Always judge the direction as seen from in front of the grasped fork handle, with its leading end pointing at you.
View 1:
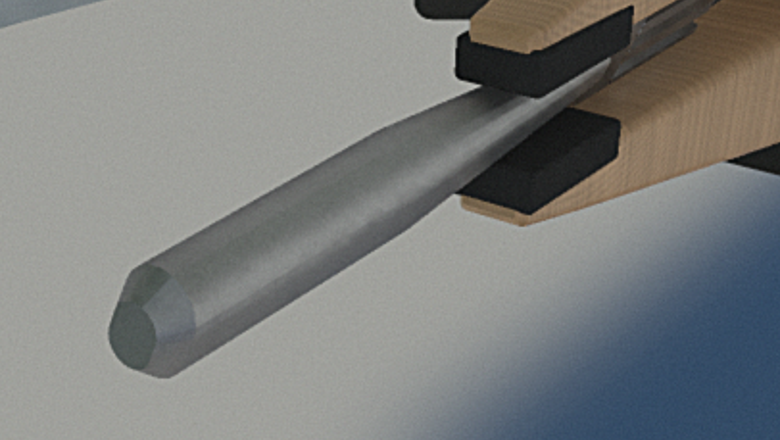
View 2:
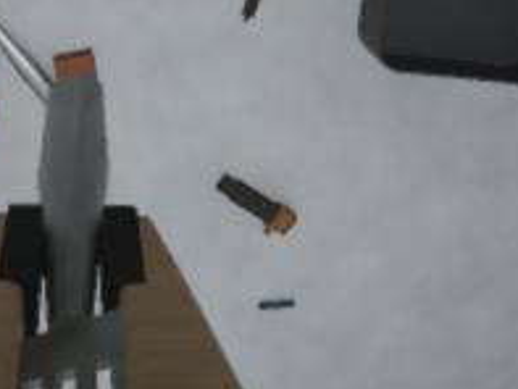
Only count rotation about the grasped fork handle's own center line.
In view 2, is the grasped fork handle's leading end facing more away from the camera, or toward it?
away
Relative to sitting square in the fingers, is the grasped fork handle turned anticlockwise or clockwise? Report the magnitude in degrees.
clockwise, 24°
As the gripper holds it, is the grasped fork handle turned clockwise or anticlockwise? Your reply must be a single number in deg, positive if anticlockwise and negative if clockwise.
-24
